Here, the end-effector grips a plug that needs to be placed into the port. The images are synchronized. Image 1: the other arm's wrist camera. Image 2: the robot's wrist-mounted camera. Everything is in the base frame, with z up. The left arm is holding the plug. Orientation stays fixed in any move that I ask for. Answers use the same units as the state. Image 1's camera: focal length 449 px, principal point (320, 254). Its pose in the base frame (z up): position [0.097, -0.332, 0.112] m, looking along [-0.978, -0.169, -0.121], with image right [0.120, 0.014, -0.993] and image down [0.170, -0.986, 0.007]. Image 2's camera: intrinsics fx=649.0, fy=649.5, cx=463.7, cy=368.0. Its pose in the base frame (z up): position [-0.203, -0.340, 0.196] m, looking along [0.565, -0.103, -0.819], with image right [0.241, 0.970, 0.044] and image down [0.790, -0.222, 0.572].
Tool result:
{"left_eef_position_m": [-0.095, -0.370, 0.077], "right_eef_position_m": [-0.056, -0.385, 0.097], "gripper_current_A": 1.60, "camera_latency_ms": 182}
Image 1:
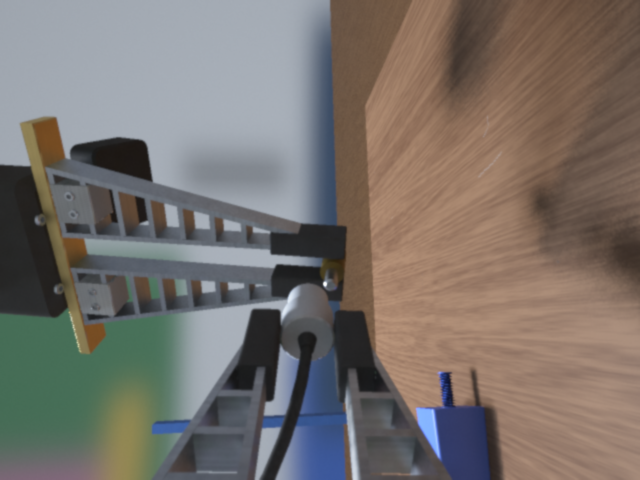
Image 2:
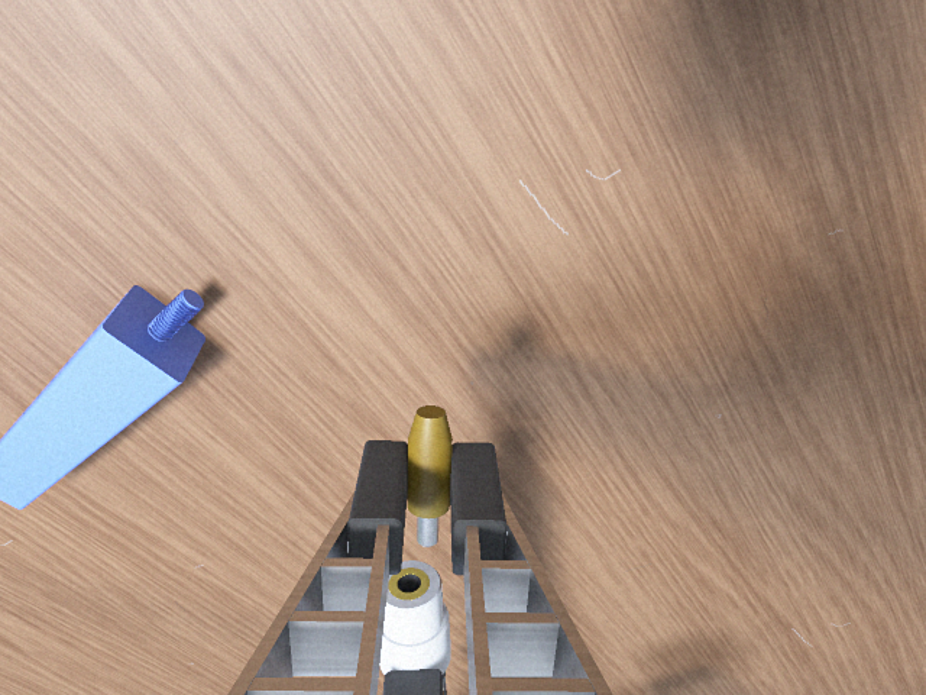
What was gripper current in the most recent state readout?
1.60 A
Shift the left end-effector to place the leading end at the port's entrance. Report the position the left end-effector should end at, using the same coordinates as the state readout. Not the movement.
[-0.092, -0.375, 0.086]
